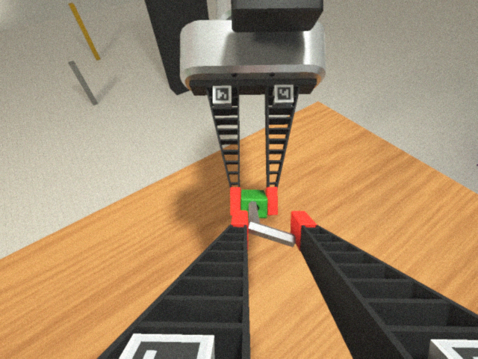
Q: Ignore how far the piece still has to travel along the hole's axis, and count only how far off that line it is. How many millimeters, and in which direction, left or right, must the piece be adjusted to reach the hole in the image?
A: 2 mm, right

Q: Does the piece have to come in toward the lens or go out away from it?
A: out

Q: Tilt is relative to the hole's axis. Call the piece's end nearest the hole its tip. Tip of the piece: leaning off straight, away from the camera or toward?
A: Away

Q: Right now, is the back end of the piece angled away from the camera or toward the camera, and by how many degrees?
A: Toward the camera, 3 degrees
